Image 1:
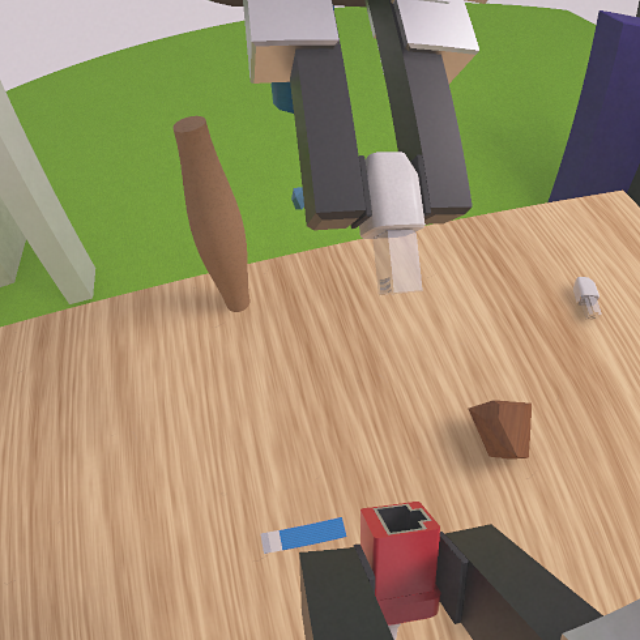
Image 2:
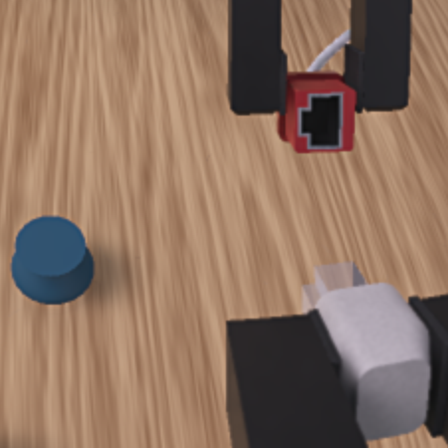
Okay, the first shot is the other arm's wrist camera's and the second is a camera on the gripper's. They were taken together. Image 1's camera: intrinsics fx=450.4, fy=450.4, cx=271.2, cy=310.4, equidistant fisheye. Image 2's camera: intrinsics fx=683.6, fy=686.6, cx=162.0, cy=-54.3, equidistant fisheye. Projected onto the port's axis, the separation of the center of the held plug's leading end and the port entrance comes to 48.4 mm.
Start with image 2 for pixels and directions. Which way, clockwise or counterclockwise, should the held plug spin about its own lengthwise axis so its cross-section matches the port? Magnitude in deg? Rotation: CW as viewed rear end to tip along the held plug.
3.8 deg clockwise
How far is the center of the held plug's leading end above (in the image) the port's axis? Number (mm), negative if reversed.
-20.5
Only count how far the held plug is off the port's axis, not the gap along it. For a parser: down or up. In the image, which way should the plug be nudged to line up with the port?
up
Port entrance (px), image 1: (398, 518)
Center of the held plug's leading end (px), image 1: (398, 293)
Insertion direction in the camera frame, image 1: [0.05, 1.00, 0.00]
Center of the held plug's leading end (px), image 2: (333, 293)
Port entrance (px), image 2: (325, 121)
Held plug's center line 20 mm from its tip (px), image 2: (364, 349)
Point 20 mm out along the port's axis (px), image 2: (343, 140)
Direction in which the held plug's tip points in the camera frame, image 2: [0.00, 0.06, 1.00]
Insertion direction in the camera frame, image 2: [0.04, 0.05, 1.00]
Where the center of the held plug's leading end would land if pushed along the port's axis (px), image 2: (293, 206)
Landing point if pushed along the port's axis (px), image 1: (401, 481)
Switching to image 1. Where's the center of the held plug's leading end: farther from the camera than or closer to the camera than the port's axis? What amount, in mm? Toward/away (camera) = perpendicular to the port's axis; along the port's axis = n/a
21.6 mm farther
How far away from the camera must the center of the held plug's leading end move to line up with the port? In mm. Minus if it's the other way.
-21.6
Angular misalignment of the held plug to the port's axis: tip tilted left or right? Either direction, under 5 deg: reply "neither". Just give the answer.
neither
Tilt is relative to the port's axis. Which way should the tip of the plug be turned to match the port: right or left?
Left
